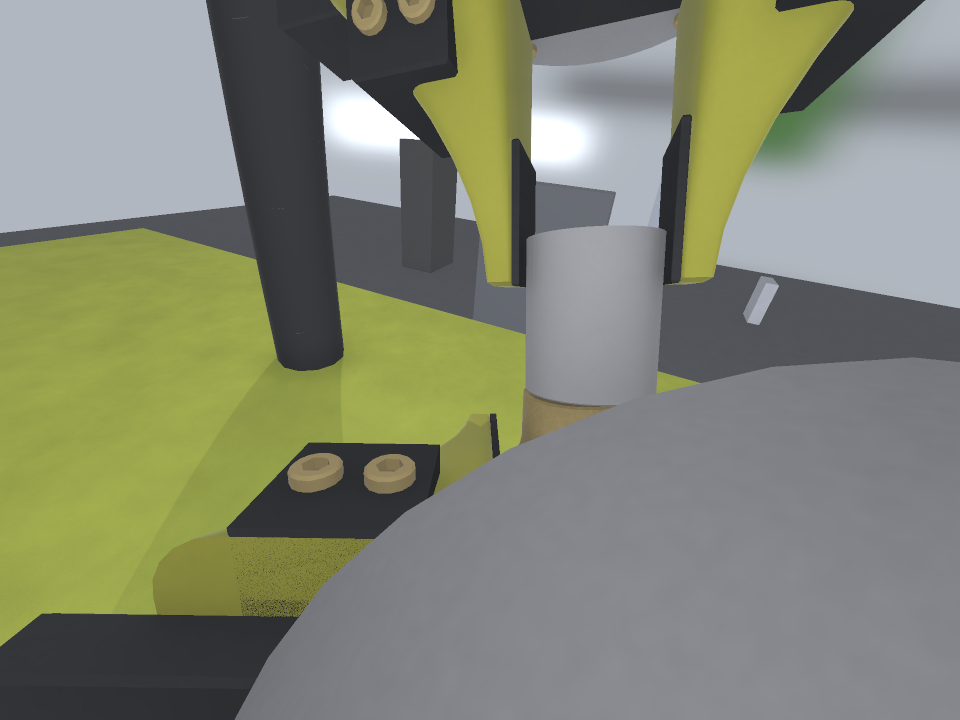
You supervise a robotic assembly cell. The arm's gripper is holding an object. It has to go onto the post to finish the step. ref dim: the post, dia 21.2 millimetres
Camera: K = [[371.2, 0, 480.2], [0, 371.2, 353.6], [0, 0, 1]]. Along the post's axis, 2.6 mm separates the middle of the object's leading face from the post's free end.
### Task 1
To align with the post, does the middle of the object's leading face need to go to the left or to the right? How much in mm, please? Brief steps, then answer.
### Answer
Leading end at (587, 388), post at (572, 391)
Gap along the axis ≈ 2.6 mm
Pushed straight on, it lands at (586, 400)
Its miss has a component of 14.8 px to the right
Scale that way ≈ 4.98 px/mm
Offset = 14.8 / 4.98 = 3.0 mm
Answer: Left, 3.0 mm
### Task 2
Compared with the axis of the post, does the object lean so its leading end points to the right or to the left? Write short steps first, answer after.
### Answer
Leading end at (587, 388)
20 mm back along its center line: (591, 286)
If it were straight, that would be at (595, 286)
The difference has a component of 3.9 px to the left
At about 5.51 px/mm, that's 3.9 / 5.51 = 0.7 mm
Its rear end leans asin(0.7 / 20) = 2° that way, so its leading end points to the right
Answer: Right
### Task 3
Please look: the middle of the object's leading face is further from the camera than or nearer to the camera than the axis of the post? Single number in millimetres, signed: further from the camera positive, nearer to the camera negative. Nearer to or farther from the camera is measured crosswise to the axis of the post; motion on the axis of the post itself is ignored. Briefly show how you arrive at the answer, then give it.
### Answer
Leading end at (587, 388), post at (572, 391)
Gap along the axis ≈ 2.6 mm
Pushed straight on, it lands at (586, 400)
Its miss has a component of 7.8 px nearer to the camera
Scale that way ≈ 1.37 px/mm
Offset = 7.8 / 1.37 = 5.7 mm
Answer: -5.7
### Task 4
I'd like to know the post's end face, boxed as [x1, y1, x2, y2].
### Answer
[525, 379, 622, 407]
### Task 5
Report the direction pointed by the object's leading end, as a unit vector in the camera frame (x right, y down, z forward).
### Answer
[0.01, 0.99, 0.15]
